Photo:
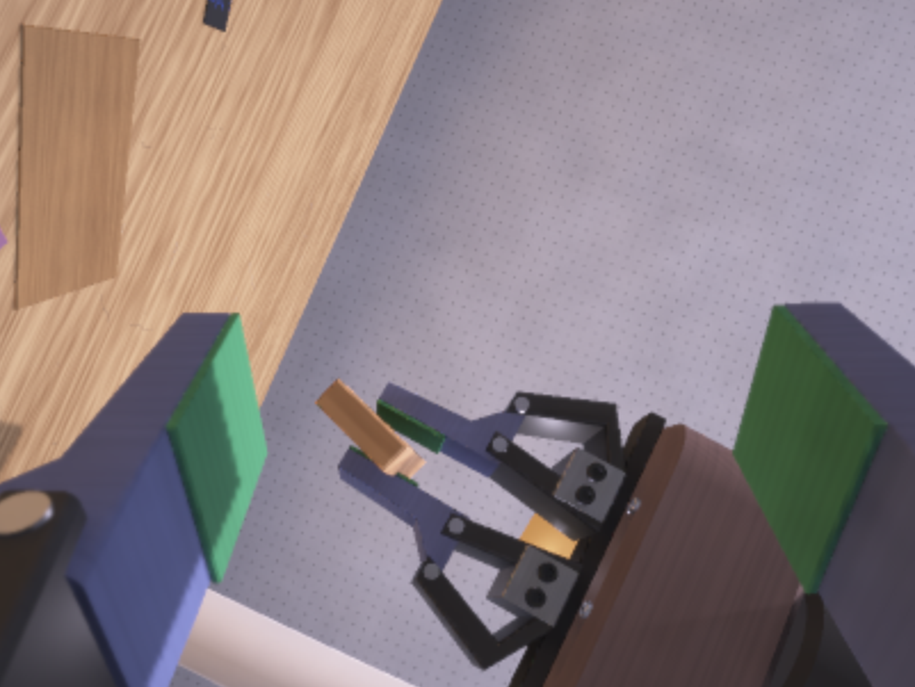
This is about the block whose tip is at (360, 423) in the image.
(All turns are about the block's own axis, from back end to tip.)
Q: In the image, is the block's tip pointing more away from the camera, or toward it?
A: toward
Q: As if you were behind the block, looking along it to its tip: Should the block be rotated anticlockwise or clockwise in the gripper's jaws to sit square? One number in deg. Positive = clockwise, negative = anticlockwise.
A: +16
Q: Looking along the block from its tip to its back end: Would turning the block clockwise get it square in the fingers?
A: no
